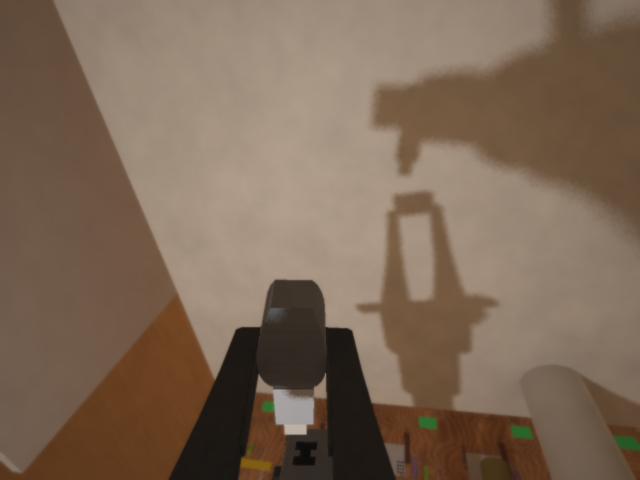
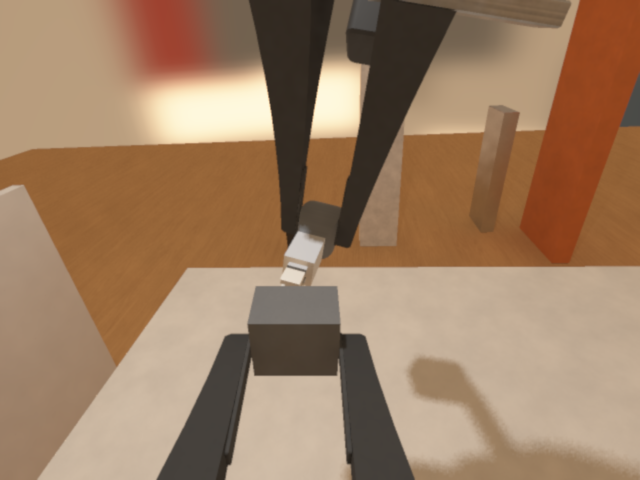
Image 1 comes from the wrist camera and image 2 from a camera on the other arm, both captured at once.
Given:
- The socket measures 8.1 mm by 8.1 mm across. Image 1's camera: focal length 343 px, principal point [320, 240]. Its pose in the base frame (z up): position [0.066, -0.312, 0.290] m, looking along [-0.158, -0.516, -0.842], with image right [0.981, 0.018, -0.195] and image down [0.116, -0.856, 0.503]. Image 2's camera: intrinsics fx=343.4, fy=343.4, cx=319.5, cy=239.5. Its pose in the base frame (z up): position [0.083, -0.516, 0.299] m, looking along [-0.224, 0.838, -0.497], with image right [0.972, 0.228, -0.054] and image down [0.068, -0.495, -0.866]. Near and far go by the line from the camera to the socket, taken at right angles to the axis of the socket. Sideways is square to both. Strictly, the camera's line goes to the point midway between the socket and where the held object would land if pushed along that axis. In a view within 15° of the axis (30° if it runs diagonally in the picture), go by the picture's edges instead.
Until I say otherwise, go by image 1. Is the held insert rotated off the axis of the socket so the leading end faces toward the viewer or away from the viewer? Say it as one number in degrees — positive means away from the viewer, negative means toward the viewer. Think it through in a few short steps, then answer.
Leading end at [296, 424]
50 mm back along its center line: [293, 318]
If it were straight, that would be at [247, 316]
The difference has a component of 17.6 px toward the viewer
At about 2.4 px/mm, that's 17.6 / 2.4 = 7.3 mm
Its rear end leans asin(7.3 / 50) = 8° that way, so its leading end points away from the viewer
Final answer: 8
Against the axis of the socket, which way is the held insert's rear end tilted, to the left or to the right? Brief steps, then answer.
Leading end at [296, 424]
50 mm back along its center line: [293, 318]
If it were straight, that would be at [247, 316]
The difference has a component of 39.3 px to the right
At about 3.87 px/mm, that's 39.3 / 3.87 = 10.2 mm
Its rear end leans asin(10.2 / 50) = 12° that way, so its leading end points to the left
Final answer: right
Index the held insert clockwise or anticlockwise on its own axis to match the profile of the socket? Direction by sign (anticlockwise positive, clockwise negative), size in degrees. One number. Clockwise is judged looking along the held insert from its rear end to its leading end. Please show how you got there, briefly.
Across its leading end, its midline runs from [285, 424] to [306, 424]
Matched to the socket, that would run from [285, 422] to [306, 425]
So it's rolled about 7° anticlockwise
Final answer: -7
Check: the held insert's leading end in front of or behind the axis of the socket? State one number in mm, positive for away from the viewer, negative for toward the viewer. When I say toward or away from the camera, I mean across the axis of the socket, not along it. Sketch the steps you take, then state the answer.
Image 1: leading end at [296, 424], socket at [305, 453]
Image 2: leading end at [288, 289], socket at [285, 312]
Let g be the gap along the axis, d the offset away from image 1's camera, and s the offset to the right in image 1
s ≈ 1.2 mm
In image 1 it looks 8.9 mm out along the axis: 0.52 g + 0.85 d - 0.01 s = 8.9
In image 2 it looks 8.2 mm out along the axis: 0.69 g - 0.64 d - 0.33 s = 8.2
Solving: g = 14.2 mm, d = 1.8 mm
Final answer: 1.8
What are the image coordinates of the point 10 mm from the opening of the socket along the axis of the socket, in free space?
[298, 437]
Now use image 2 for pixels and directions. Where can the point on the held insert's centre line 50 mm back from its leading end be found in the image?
[322, 221]
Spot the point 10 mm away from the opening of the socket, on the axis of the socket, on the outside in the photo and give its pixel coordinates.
[287, 291]
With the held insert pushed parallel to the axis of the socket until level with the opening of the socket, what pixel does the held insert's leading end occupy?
[286, 317]
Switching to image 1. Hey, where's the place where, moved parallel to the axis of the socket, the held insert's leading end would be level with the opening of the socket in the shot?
[306, 446]
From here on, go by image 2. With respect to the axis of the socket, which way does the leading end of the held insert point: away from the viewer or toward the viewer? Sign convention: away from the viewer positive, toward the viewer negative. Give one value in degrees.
2
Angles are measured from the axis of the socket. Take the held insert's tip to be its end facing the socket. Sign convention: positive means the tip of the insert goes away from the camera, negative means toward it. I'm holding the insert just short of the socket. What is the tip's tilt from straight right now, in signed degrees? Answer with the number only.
2
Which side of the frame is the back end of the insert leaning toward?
Right
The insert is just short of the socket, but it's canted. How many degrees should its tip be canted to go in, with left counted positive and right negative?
-14°
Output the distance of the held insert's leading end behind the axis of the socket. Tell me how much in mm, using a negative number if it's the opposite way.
2.1
